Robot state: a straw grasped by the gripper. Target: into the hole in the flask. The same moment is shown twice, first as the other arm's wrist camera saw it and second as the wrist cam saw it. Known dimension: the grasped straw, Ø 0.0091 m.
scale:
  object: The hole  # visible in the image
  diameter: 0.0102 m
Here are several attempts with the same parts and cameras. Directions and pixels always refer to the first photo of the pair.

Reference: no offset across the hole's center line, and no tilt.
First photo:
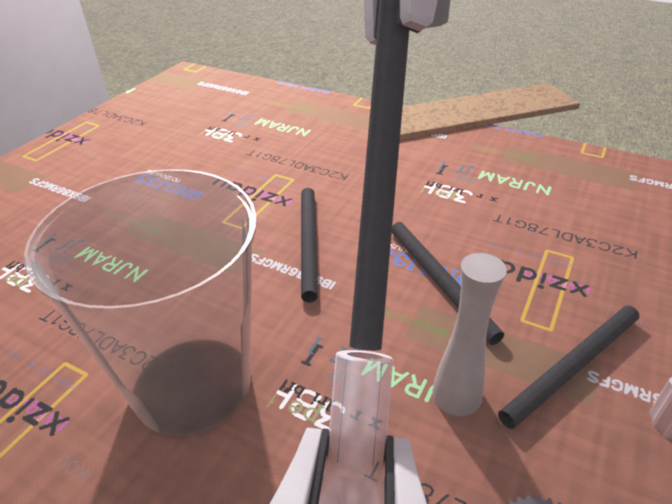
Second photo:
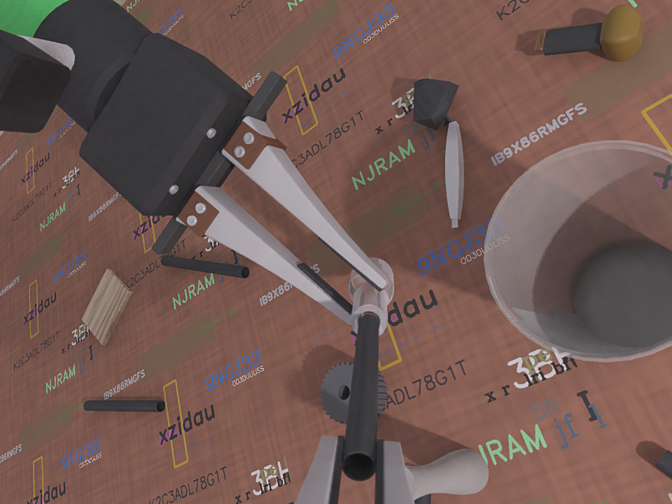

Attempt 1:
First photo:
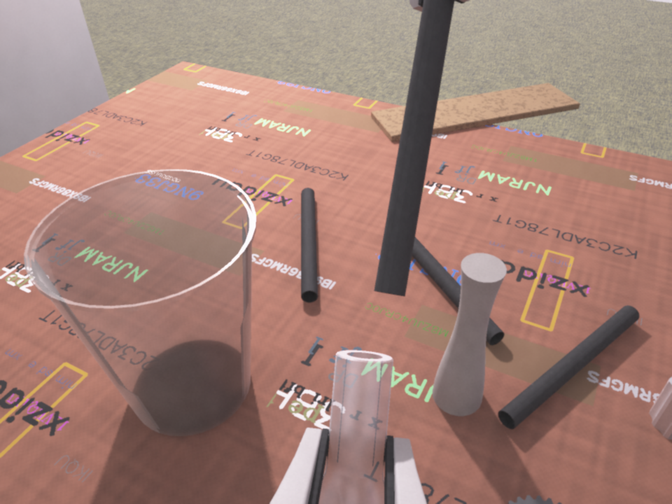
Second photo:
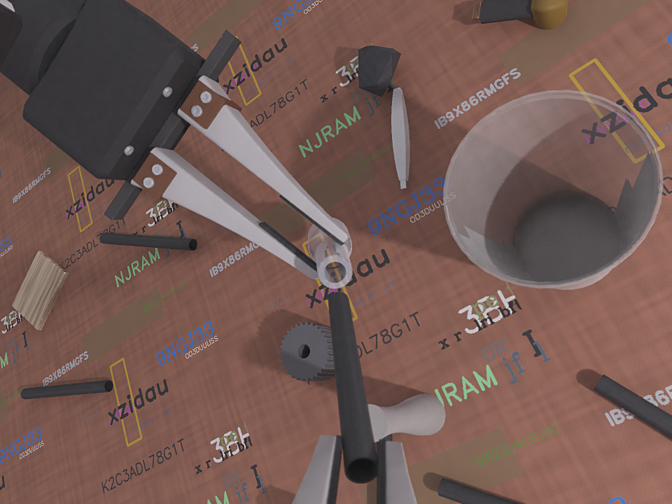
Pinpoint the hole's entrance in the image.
[364, 355]

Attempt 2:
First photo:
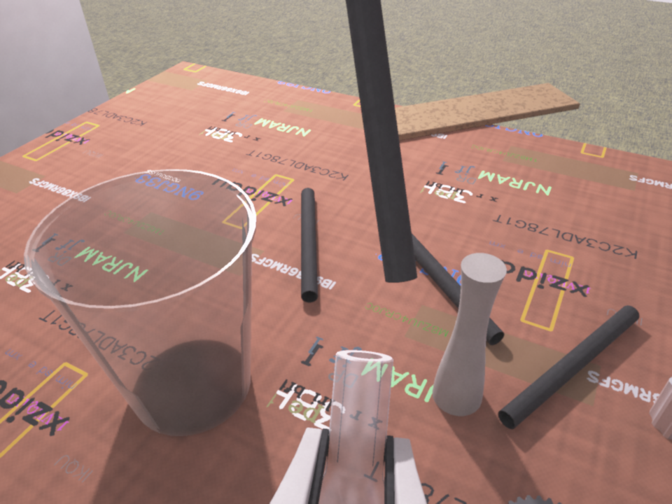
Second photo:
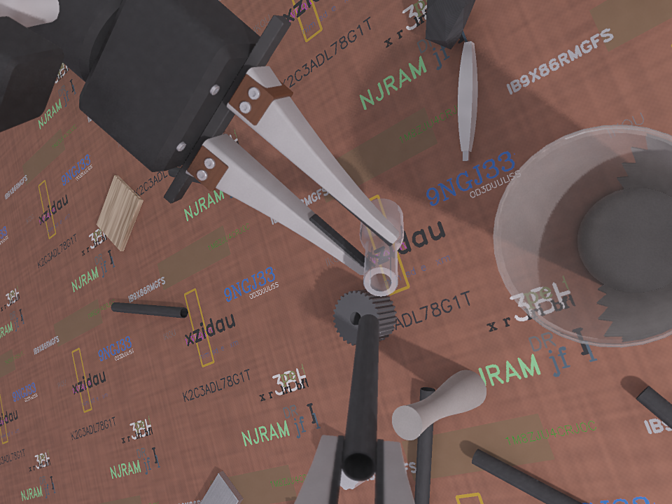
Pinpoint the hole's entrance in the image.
[364, 355]
